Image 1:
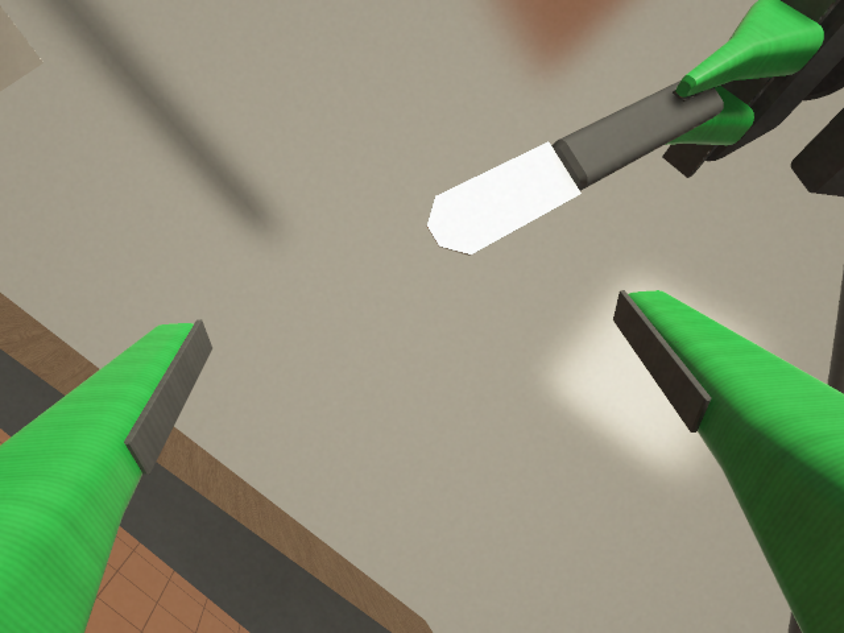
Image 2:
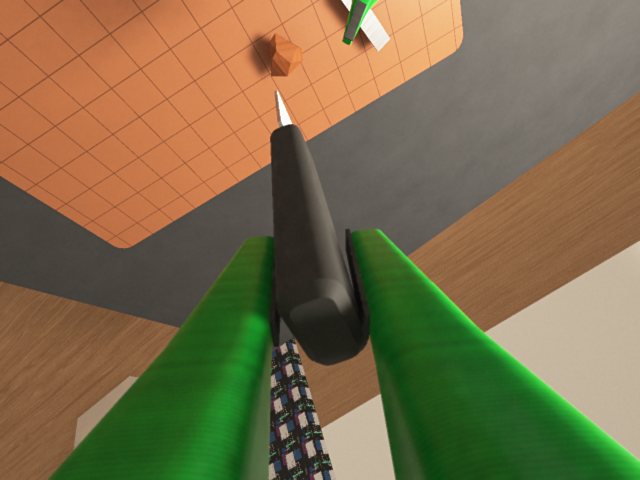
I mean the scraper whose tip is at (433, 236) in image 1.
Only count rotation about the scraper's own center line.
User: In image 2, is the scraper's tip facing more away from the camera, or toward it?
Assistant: away

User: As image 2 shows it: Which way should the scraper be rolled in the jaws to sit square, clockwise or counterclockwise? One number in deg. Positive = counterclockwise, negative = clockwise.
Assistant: -19

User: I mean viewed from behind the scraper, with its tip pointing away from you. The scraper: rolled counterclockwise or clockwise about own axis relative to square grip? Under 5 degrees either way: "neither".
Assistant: counterclockwise
